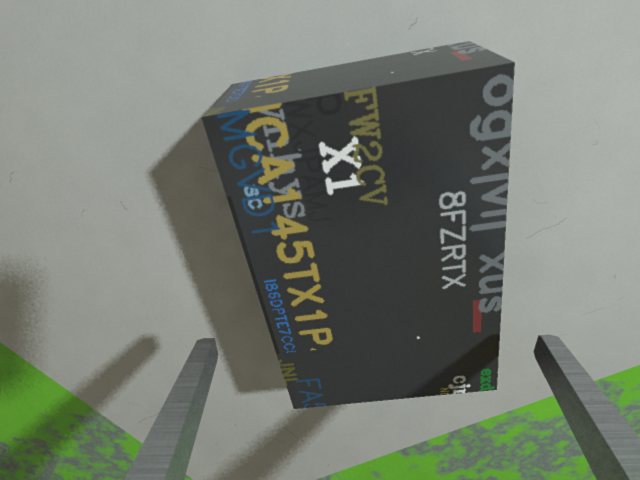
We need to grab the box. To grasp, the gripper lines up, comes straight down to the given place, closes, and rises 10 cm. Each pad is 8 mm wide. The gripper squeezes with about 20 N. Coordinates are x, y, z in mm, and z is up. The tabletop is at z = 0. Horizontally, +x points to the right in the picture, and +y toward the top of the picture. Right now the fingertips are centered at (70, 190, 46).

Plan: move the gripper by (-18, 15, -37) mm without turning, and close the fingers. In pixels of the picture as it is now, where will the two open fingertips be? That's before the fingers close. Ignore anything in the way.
(183, 235) and (447, 230)

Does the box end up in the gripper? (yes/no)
no

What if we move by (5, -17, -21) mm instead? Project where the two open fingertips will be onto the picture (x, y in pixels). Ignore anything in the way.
(249, 337) and (511, 335)

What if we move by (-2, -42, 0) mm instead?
(226, 436) and (496, 436)
